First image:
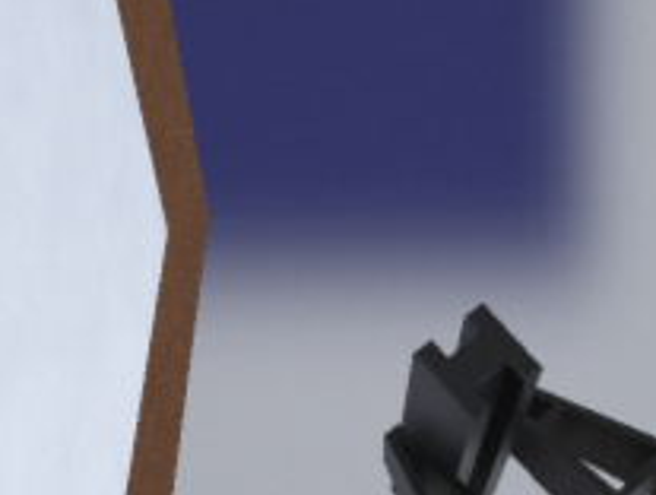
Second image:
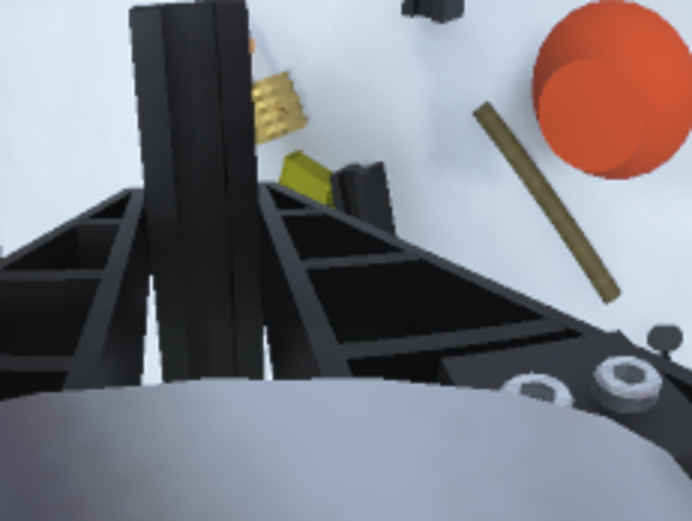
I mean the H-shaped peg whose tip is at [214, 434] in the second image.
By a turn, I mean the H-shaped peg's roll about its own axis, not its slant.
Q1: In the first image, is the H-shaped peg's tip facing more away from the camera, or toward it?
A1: toward
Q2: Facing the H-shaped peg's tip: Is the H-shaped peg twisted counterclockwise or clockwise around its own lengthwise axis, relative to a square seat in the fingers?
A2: clockwise
